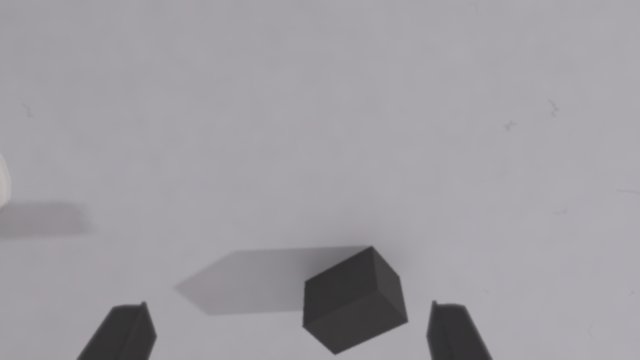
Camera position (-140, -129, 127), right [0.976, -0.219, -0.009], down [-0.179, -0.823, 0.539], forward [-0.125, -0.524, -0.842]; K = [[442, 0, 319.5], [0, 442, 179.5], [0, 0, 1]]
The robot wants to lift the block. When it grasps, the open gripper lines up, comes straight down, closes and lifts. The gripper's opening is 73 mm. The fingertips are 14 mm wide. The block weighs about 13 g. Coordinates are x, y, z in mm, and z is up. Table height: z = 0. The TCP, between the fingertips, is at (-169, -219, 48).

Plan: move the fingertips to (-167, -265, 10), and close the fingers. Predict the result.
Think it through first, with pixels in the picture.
Open fingertips: (239, 317) and (426, 316)
Their height above the table: 10 mm
Way in: clear.
The fingers overlap it by 12 mm from their tips.
They meet a corner or a slope.
That's too steep for friction to hold.
Answer: It slips out as the fingers close.
